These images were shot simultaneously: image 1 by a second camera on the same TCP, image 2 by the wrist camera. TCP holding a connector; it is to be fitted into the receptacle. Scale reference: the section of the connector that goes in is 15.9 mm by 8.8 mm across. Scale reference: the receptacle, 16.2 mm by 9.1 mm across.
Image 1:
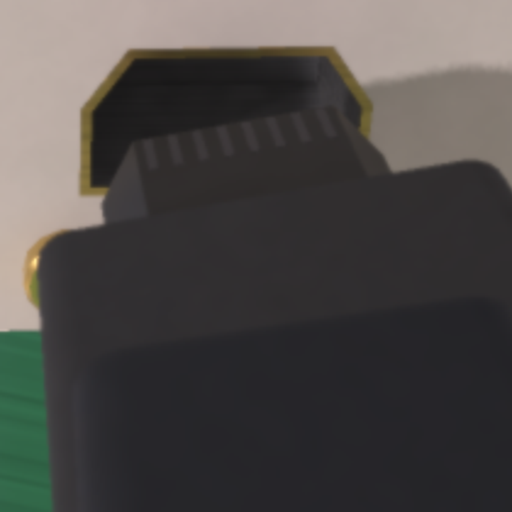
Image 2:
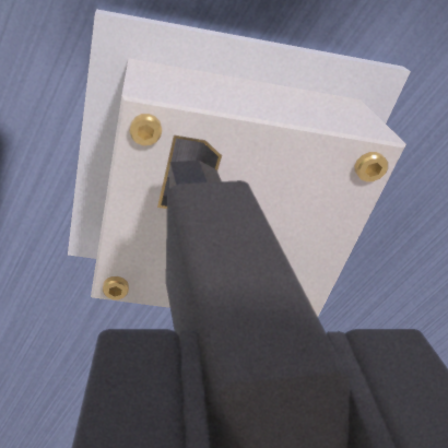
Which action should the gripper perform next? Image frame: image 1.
Swing the connector's rear end 6° farther from the camera, pivoting on its tip. Turn it 10° clockwise, as seen from its rear end. Then slide it straight in.
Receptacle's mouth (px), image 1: (225, 122)
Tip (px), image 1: (242, 190)
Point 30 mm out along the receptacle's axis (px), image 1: (320, 495)
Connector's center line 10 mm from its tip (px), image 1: (273, 285)
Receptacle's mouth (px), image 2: (190, 176)
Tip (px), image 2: (191, 195)
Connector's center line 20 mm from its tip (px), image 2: (215, 270)
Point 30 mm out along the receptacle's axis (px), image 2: (203, 283)
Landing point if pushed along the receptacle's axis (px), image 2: (189, 176)
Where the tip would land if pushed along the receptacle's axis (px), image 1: (225, 124)
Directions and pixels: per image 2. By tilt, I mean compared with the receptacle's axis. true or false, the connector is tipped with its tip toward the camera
true
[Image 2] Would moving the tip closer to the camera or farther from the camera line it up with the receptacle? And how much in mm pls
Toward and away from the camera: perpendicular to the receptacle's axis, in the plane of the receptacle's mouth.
0.0 mm
